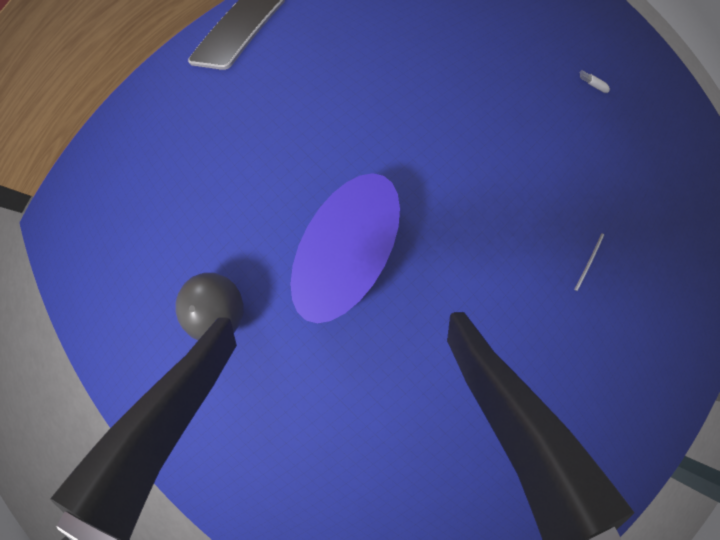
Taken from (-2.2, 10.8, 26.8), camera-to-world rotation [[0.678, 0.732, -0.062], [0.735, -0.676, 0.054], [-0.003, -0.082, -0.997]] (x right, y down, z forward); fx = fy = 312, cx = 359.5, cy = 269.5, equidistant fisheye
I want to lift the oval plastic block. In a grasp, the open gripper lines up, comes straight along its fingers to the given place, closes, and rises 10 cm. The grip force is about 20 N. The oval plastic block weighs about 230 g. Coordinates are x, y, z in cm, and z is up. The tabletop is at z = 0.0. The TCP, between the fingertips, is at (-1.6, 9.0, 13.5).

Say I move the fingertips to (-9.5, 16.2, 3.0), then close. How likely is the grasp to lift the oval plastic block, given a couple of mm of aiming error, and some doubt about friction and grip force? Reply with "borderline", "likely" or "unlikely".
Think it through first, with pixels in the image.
Open fingertips: (289, 185) and (407, 180)
Their height above the table: 3.0 cm
Way in: clear.
The fingers overlap it by 1.4 cm from their tips.
They meet a corner or a slope.
That's too steep for friction to hold.
Answer: unlikely
